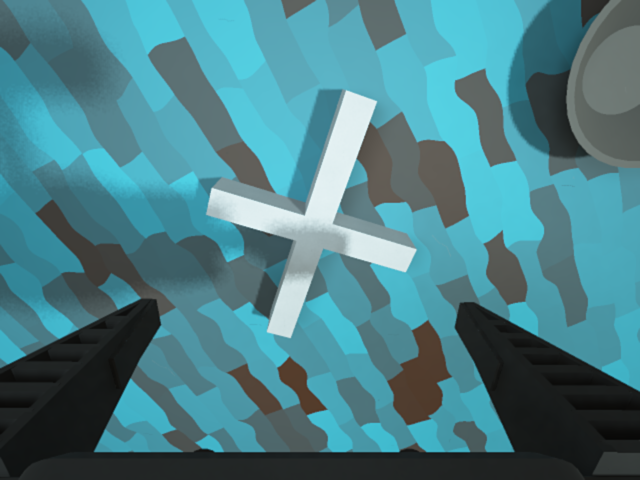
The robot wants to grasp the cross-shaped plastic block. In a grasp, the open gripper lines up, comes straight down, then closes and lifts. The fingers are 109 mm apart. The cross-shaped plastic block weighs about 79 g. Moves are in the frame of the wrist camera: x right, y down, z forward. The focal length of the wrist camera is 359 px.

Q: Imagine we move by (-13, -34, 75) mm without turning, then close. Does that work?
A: No

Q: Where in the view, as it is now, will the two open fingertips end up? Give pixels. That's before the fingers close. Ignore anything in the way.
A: (195, 226) and (385, 229)

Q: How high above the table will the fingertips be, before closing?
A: 13 mm

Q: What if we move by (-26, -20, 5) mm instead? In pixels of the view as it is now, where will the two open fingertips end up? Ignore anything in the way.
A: (97, 256) and (384, 260)

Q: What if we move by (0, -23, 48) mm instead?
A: (202, 246) and (420, 250)
